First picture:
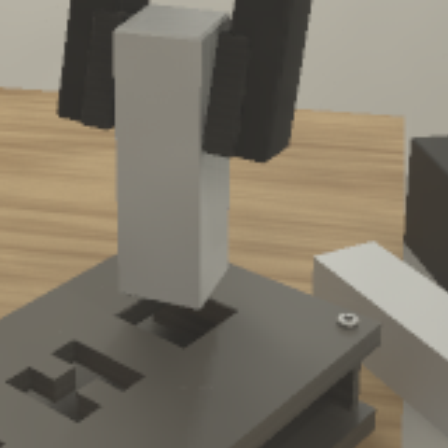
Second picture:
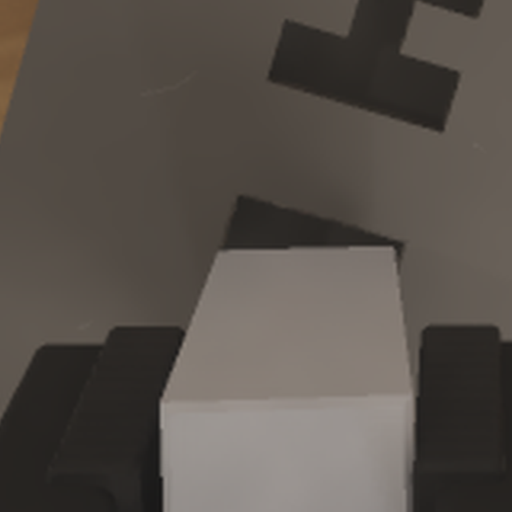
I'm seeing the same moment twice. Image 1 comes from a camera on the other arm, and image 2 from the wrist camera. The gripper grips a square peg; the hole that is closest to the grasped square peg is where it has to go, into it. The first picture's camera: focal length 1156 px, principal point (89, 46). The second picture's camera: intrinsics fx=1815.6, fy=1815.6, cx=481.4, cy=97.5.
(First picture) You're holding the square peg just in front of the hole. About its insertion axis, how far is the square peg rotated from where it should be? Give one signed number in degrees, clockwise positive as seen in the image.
-18°
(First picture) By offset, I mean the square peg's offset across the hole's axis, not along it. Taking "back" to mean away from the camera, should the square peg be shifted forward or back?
forward
